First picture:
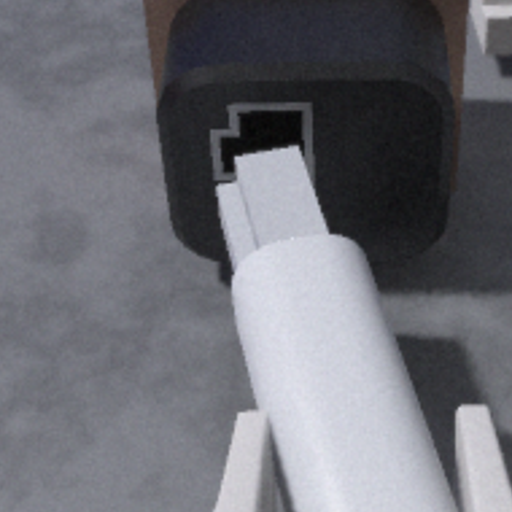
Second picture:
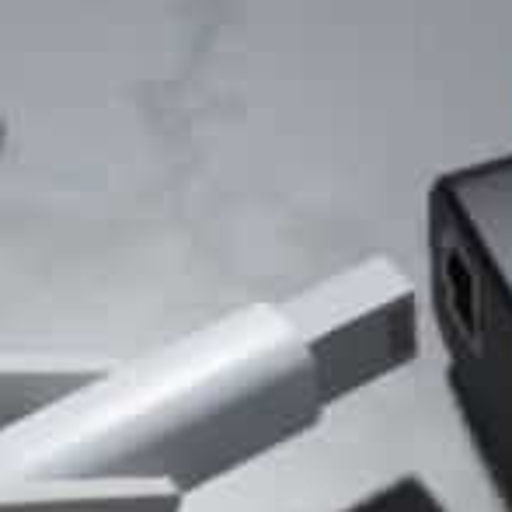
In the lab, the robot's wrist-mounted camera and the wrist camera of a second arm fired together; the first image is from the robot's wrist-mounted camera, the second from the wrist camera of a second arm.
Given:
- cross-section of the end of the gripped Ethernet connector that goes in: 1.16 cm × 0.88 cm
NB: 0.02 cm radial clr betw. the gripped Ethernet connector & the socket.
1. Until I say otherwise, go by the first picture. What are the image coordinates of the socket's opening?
[272, 153]

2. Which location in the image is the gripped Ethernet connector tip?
[269, 192]

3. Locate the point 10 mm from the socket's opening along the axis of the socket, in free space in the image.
[269, 213]

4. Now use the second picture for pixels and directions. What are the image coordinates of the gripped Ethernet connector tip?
[401, 305]

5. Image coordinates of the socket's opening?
[463, 292]

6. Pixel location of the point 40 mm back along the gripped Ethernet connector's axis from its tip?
[98, 460]

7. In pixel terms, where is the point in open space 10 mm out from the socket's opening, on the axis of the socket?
[383, 316]

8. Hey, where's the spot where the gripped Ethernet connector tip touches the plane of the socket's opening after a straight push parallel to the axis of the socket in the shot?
[463, 286]

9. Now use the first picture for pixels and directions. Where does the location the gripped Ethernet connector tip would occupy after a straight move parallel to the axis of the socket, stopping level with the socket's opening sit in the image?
[271, 146]

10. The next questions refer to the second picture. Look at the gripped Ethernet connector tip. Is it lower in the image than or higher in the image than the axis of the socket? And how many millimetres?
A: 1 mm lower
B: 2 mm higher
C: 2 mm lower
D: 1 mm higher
D

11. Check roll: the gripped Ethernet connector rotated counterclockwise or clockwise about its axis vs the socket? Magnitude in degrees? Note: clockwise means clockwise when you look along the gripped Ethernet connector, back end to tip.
counterclockwise, 1°

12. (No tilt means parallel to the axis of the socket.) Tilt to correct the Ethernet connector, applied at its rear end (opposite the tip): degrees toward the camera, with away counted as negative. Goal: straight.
-9°

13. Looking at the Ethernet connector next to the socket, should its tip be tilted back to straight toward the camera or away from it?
Its tip should be tilted back toward the camera.

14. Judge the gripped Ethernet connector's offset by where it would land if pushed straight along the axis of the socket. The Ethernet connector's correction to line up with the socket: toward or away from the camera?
Away

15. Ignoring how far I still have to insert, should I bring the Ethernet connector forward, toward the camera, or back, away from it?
I should bring it back.

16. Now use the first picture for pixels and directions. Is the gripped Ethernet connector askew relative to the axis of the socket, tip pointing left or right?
left

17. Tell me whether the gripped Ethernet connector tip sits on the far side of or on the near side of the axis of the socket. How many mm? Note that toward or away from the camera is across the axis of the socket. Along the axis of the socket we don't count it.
near side, 1 mm
